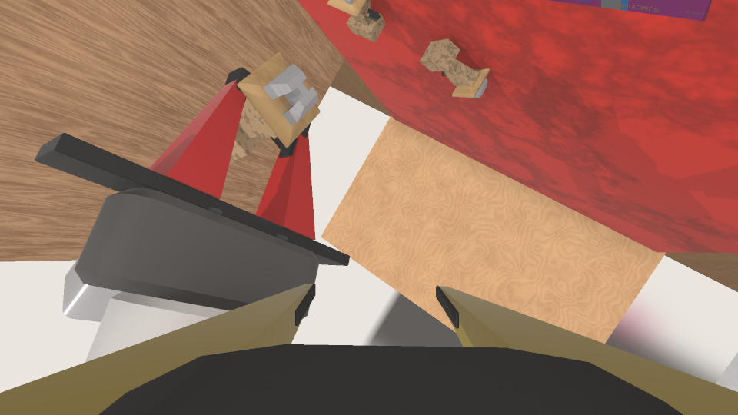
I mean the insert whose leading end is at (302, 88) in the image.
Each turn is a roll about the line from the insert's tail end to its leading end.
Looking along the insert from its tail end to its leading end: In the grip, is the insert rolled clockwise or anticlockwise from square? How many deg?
anticlockwise, 25.4°
